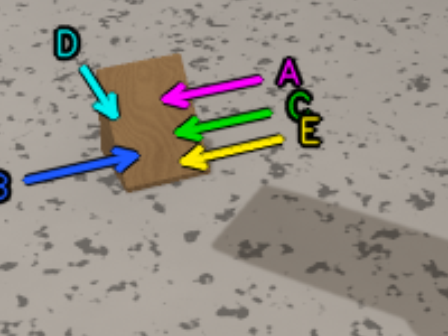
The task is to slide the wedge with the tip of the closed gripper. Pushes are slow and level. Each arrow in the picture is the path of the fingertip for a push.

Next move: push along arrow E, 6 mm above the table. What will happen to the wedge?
It slides, and turns clockwise by about 30° (seen from above).
